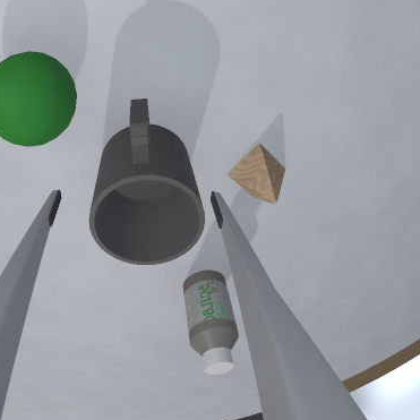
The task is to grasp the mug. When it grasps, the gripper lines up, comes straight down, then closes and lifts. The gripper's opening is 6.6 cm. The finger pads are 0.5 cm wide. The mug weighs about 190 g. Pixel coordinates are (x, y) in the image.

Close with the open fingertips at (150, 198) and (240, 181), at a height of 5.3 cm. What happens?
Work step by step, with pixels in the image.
Way in: clear.
The fingers overlap it by 2.8 cm from their tips.
Width at the pads: 0.3 cm
Once gripped, the pads press on it about 5° from head-on.
Weight: about 190 g
Center of mass: (145, 179), 3.6 cm horizontally from the middle of where it's gripped
The pads can hold that.
Answer: It's held firmly, and lifts cleanly.
